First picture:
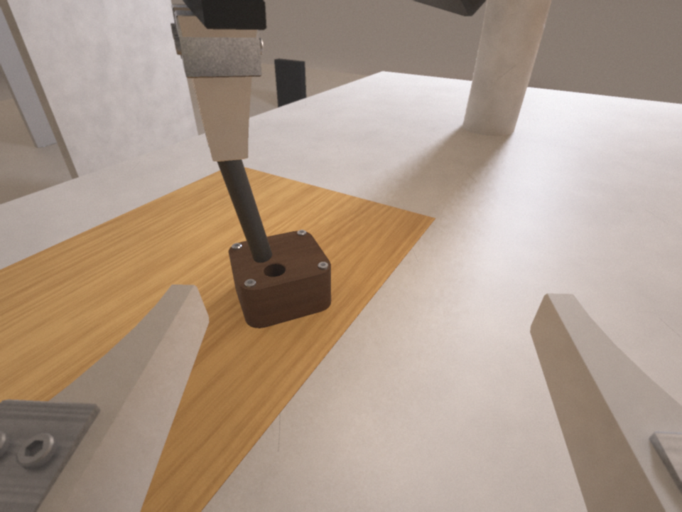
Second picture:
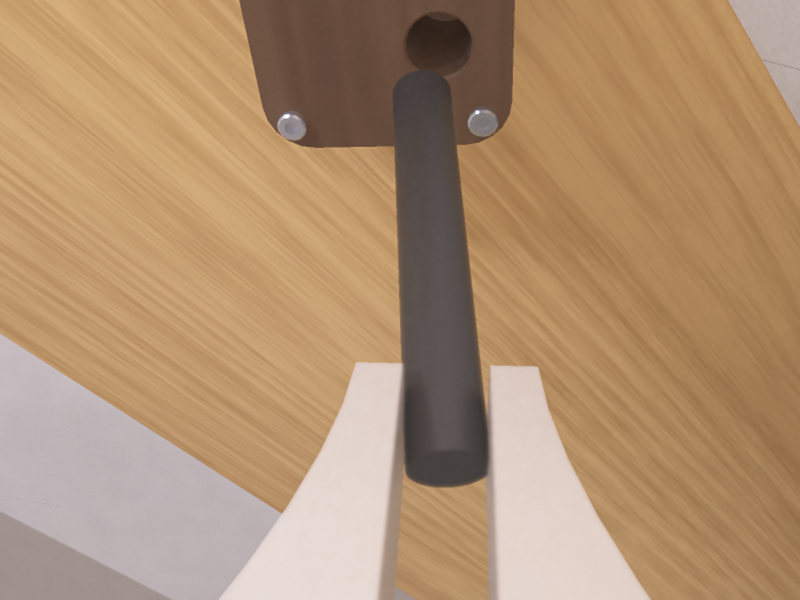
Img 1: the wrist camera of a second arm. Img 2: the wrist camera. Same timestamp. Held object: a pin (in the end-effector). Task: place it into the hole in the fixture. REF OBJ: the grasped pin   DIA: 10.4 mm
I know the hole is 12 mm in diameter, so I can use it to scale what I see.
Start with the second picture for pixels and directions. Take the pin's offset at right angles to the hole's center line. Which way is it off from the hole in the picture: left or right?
Left
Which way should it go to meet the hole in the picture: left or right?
Right
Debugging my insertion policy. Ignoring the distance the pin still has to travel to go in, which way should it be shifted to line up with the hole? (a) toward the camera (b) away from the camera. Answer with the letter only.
a
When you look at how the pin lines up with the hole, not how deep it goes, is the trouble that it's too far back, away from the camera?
Yes
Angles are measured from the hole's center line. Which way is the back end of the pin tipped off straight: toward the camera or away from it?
The back end is tipped away from the camera.
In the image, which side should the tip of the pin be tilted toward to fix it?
Right
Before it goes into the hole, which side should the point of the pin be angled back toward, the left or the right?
It should be angled back toward the right.
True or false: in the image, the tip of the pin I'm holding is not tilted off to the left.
False
